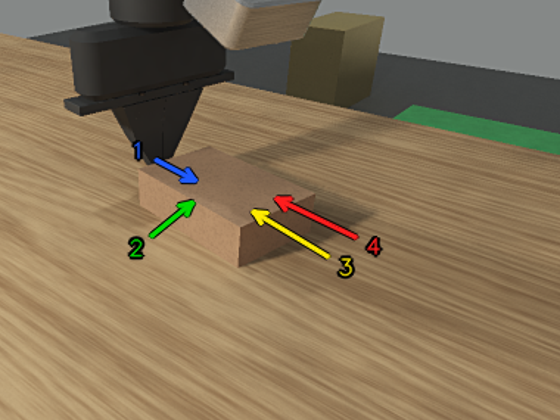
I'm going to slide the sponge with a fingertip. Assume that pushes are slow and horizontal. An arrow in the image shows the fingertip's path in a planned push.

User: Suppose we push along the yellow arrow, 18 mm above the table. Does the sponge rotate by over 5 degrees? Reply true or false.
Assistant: false
